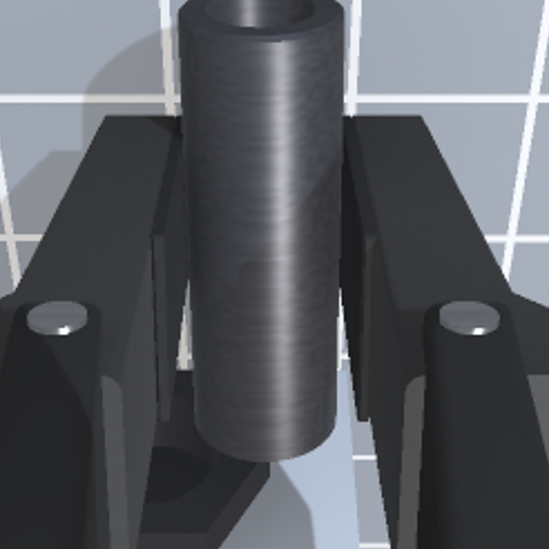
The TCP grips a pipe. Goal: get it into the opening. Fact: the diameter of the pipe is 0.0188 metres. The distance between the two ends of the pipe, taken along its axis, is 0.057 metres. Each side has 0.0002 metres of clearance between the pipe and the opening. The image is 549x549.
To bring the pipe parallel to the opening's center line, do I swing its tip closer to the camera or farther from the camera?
farther
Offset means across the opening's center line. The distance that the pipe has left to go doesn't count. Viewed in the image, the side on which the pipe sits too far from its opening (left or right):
Right
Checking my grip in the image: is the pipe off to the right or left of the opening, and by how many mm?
Right, 15.7 mm
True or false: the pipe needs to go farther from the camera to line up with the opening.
True
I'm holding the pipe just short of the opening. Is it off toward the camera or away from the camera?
It's off toward the camera.
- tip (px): (265, 414)
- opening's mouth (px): (149, 446)
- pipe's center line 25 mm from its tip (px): (263, 252)
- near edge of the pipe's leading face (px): (270, 461)
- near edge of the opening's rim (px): (149, 503)
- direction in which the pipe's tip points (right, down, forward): [0.01, 0.89, 0.45]
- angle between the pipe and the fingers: 84°
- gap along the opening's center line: 6.9 mm
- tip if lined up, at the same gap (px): (146, 411)
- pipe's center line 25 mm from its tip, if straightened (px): (265, 273)
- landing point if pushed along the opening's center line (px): (265, 449)
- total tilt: 10°
